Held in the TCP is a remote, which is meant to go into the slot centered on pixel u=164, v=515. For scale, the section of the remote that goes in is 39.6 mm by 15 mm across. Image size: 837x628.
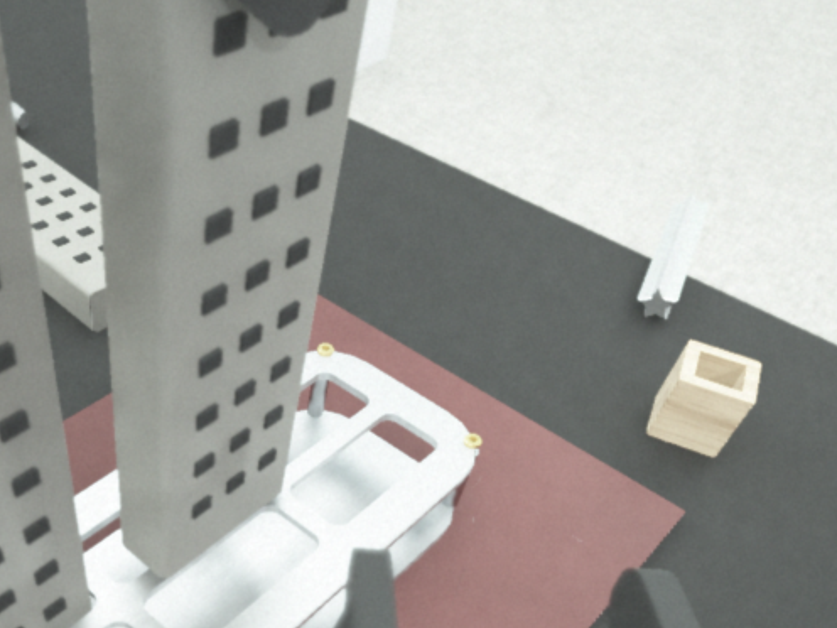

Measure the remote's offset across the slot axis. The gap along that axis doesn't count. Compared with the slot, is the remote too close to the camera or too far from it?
Too close

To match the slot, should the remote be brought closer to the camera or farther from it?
Farther

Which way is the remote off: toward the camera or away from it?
Toward the camera, 1.2 mm.

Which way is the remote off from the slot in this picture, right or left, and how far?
Right, 9.2 mm

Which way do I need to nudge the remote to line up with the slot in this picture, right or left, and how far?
Left, 9.2 mm

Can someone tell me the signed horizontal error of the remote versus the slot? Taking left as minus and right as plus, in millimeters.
+9.2 mm
